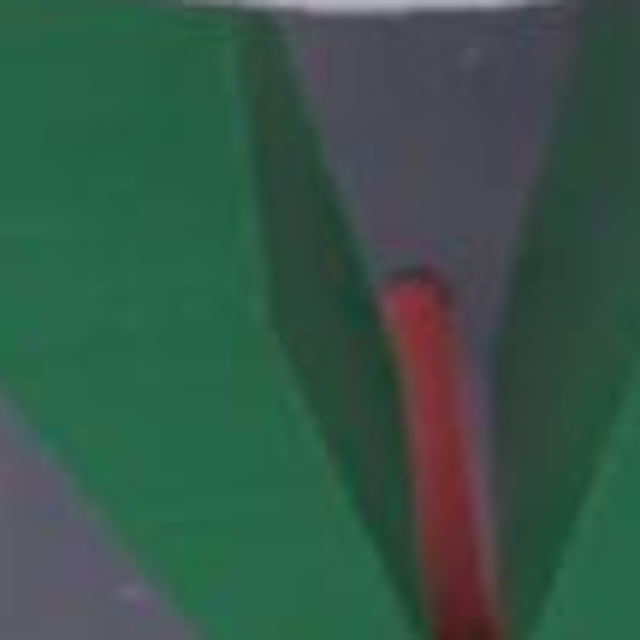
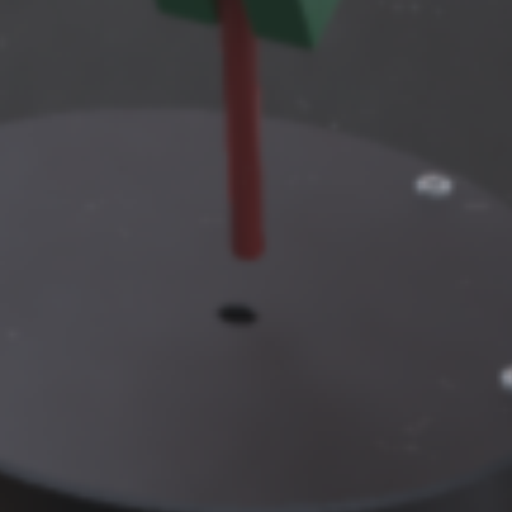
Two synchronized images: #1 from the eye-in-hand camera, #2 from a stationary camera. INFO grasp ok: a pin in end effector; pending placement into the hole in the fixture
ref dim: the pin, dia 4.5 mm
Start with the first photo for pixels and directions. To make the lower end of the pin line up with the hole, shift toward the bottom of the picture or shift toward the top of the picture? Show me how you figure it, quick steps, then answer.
Tip at (414, 301), hole at (415, 308)
Gap along the axis ≈ 8.9 mm
Pushed straight in, it lands at (411, 284)
Its miss has a component of 23.8 px toward the top of the picture
Scale that way ≈ 13.42 px/mm
Offset = 23.8 / 13.42 = 1.8 mm
So: Down
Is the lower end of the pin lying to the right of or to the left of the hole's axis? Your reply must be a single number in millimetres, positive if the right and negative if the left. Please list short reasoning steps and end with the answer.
Tip at (414, 301), hole at (415, 308)
Gap along the axis ≈ 8.9 mm
Pushed straight in, it lands at (411, 284)
Its miss has a component of 4.1 px to the left
Scale that way ≈ 13.22 px/mm
Offset = 4.1 / 13.22 = 0.3 mm
So: -0.3
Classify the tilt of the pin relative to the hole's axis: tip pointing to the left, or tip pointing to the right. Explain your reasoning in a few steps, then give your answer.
Tip at (414, 301)
30 mm back along its center line: (442, 529)
If it were straight, that would be at (422, 371)
The difference has a component of 22.0 px to the right
At about 15.88 px/mm, that's 22.0 / 15.88 = 1.4 mm
Its back end leans asin(1.4 / 30) = 3° that way, so its tip points to the left
So: Left
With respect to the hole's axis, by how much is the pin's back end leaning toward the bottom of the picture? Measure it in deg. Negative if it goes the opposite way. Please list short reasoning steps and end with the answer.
Tip at (414, 301)
30 mm back along its center line: (442, 529)
If it were straight, that would be at (422, 371)
The difference has a component of 163.4 px toward the bottom of the picture
At about 15.8 px/mm, that's 163.4 / 15.8 = 10.3 mm
Its back end leans asin(10.3 / 30) = 20° that way, so its tip points toward the top of the picture
So: 20
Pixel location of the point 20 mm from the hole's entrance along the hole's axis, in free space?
(421, 351)
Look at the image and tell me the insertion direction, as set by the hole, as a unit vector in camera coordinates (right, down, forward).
[0.00, -0.35, 0.94]
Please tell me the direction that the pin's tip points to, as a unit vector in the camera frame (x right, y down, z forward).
[-0.05, -0.65, 0.76]
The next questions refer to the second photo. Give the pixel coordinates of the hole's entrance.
(238, 313)
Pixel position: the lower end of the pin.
(247, 250)
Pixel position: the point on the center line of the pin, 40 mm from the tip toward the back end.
(239, 33)
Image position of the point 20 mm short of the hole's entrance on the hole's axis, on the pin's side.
(251, 183)
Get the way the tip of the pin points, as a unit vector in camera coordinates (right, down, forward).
[0.13, 0.67, 0.73]
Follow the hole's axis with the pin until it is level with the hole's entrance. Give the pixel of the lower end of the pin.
(241, 307)
